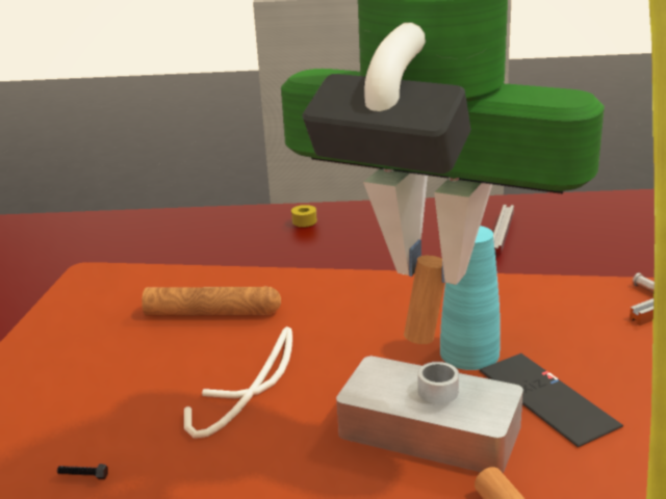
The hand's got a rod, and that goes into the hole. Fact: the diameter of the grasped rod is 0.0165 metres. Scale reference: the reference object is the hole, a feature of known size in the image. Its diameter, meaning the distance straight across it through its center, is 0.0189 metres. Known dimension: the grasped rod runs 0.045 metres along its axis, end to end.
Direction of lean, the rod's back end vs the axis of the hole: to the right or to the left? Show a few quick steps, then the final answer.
Tip at (418, 336)
30 mm back along its center line: (427, 287)
If it were straight, that would be at (418, 289)
The difference has a component of 9.5 px to the right
At about 1.88 px/mm, that's 9.5 / 1.88 = 5.1 mm
Its back end leans asin(5.1 / 30) = 10° that way, so its tip points to the left
Answer: Right
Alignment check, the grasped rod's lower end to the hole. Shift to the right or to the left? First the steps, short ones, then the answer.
Tip at (418, 336), hole at (438, 373)
Gap along the axis ≈ 35.1 mm
Pushed straight in, it lands at (418, 389)
Its miss has a component of 19.4 px to the left
Scale that way ≈ 1.75 px/mm
Offset = 19.4 / 1.75 = 11.1 mm
Answer: Right
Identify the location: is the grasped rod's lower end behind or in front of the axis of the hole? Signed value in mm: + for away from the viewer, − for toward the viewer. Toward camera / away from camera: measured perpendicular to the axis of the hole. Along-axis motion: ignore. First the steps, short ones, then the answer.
Tip at (418, 336), hole at (438, 373)
Gap along the axis ≈ 35.1 mm
Pushed straight in, it lands at (418, 389)
Its miss has a component of 16.6 px toward the viewer
Scale that way ≈ 1.01 px/mm
Offset = 16.6 / 1.01 = 16.4 mm
Answer: -16.4
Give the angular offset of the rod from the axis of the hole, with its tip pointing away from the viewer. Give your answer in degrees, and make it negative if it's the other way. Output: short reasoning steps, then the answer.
If it were straight, the rod would be seen about 58° from end-on
It's seen about 63° from end-on
Its back end leans 63 - 58 = 5° away from the viewer, so its tip points toward the viewer
Answer: -5
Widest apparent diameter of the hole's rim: 32 px
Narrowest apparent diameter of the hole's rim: 18 px
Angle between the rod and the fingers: 11 degrees
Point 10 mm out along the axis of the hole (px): (438, 358)
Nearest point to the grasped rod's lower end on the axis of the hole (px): (438, 321)
